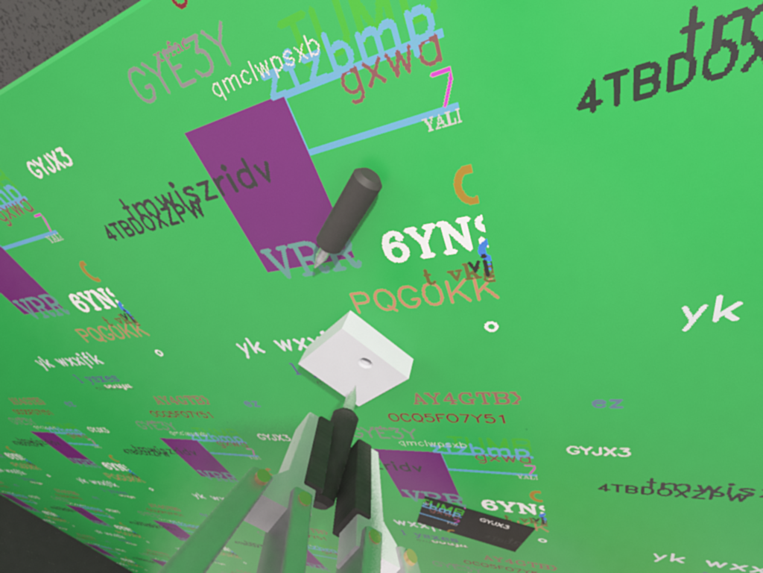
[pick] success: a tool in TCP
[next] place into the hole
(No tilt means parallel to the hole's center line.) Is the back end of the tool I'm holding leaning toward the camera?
No.
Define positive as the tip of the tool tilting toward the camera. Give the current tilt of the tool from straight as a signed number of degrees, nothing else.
2
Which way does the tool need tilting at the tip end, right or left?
Right
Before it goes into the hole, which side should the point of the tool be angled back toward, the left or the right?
It should be angled back toward the right.
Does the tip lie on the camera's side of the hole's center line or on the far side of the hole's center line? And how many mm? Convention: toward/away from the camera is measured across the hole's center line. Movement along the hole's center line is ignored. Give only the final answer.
Camera's side, 0.5 mm
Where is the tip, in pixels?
(355, 385)
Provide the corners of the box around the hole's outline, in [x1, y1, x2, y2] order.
[359, 359, 370, 367]
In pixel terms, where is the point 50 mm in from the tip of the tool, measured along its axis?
(321, 492)
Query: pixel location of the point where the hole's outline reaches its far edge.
(364, 366)
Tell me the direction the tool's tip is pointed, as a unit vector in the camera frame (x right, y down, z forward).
[0.22, -0.64, 0.74]
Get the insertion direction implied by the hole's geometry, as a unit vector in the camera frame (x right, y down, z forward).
[0.24, -0.60, 0.76]
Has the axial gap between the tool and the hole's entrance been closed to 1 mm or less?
No
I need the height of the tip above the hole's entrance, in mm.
15.3 mm
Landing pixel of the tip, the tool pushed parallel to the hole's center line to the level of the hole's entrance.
(364, 362)
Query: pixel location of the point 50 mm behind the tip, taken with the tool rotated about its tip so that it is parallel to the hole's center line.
(317, 489)
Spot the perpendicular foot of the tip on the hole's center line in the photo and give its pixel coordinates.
(356, 386)
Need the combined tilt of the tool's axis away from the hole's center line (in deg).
3 degrees
